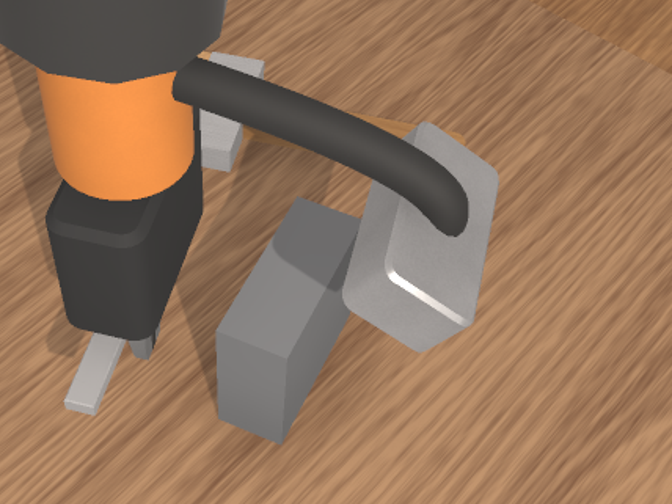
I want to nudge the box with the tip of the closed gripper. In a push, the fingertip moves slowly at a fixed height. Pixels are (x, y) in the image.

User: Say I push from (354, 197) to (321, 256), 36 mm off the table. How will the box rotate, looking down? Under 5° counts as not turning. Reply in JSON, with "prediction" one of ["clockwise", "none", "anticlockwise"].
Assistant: {"prediction": "none"}
